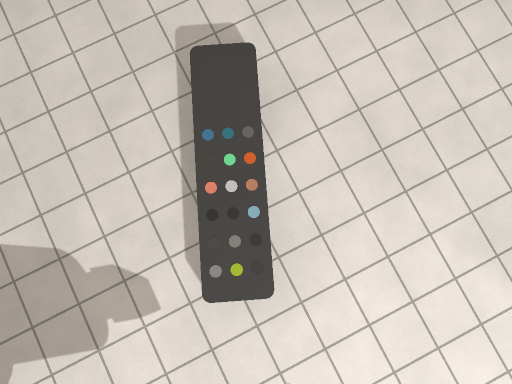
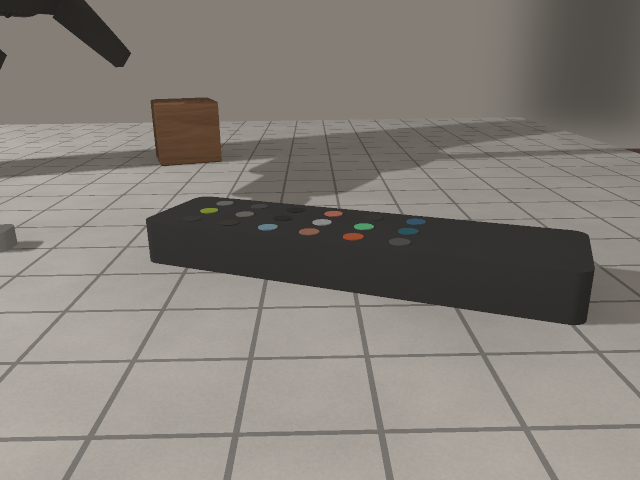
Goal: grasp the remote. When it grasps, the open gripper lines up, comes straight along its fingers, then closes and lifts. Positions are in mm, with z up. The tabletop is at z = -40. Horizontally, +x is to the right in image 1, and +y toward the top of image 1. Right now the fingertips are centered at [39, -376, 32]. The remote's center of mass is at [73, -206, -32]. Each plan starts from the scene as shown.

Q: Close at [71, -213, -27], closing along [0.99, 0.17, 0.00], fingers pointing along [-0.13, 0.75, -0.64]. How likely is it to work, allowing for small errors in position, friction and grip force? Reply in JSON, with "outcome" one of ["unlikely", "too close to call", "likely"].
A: {"outcome": "likely"}

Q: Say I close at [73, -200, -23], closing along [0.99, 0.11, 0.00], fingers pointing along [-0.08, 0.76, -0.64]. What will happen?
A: It's held firmly, and lifts cleanly.

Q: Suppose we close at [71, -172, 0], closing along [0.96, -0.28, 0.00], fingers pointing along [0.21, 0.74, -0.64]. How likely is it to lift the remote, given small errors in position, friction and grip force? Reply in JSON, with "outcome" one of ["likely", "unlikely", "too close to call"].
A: {"outcome": "unlikely"}

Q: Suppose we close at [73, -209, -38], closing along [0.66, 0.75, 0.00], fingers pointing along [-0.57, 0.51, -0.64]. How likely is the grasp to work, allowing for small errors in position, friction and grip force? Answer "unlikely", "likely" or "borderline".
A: unlikely

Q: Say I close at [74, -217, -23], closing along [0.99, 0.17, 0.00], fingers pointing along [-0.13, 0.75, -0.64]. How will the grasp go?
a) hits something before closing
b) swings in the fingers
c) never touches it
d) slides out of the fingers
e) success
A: e

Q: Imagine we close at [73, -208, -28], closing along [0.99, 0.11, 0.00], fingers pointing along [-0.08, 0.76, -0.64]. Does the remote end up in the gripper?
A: Yes.

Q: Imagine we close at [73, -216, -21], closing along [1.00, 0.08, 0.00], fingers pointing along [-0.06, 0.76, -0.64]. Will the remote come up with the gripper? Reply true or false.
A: false

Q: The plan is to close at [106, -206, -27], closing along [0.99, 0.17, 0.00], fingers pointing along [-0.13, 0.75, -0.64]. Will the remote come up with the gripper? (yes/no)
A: no

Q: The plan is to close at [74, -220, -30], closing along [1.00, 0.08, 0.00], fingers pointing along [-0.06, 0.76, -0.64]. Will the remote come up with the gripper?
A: Yes

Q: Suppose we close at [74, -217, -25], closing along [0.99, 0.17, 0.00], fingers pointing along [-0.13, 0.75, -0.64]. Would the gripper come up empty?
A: No
